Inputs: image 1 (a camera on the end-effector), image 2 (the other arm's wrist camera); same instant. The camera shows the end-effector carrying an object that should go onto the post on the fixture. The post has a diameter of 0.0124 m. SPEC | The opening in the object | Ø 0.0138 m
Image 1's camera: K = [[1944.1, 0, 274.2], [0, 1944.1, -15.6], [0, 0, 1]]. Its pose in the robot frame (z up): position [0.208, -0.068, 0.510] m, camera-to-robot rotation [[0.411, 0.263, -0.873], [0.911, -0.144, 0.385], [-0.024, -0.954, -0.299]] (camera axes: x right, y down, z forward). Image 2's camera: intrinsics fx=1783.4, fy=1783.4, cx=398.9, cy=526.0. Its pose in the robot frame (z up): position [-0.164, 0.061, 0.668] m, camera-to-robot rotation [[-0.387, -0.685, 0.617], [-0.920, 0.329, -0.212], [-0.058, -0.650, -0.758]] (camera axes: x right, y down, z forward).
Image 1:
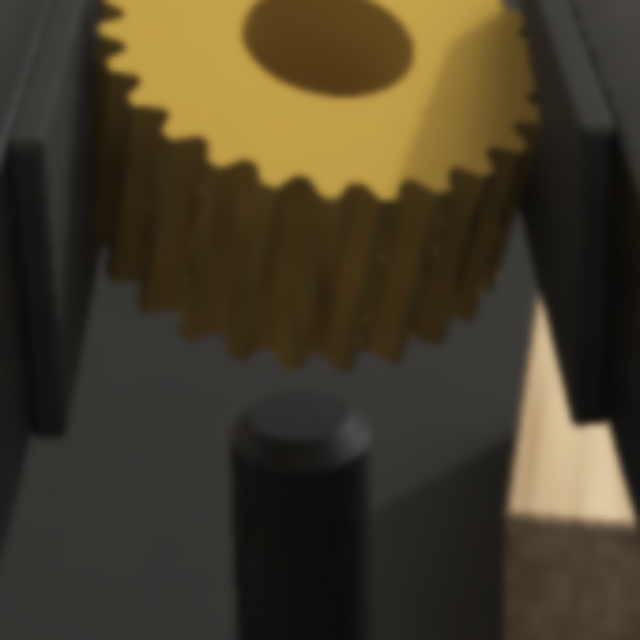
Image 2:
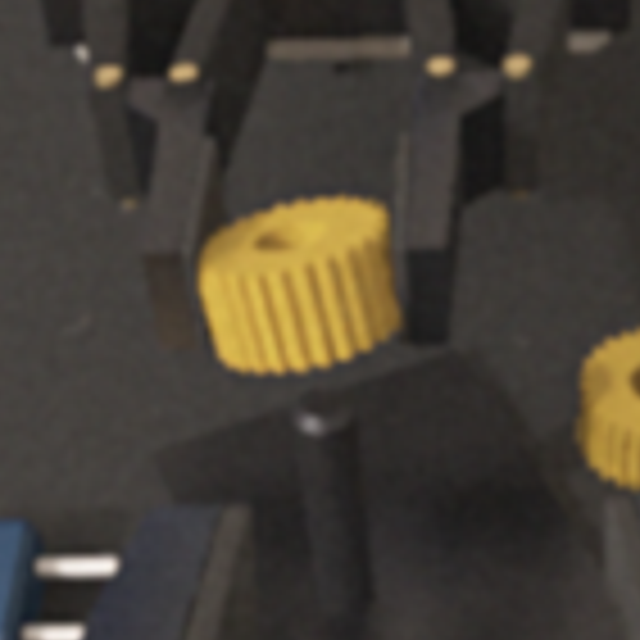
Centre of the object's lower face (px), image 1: [293, 209]
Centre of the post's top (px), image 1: [299, 414]
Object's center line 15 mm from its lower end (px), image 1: [321, 73]
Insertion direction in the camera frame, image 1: [0.02, 0.95, 0.30]
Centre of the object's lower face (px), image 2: [313, 329]
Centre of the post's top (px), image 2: [322, 403]
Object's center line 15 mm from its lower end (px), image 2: [294, 254]
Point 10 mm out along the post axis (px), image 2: [317, 365]
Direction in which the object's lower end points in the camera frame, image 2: [0.21, 0.85, 0.48]
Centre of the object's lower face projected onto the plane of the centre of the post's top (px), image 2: [323, 402]
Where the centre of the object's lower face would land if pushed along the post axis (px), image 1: [297, 414]
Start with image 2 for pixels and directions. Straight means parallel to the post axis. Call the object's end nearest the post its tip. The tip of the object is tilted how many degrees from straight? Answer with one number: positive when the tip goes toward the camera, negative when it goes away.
+20.8°
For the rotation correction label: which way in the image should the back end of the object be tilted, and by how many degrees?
Right, 6.7°
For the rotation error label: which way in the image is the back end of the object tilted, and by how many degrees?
Left, 6.7°
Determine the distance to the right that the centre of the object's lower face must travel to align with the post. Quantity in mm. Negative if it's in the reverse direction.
-0.1
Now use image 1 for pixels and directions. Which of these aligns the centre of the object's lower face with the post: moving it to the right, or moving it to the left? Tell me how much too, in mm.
Right, 0.1 mm
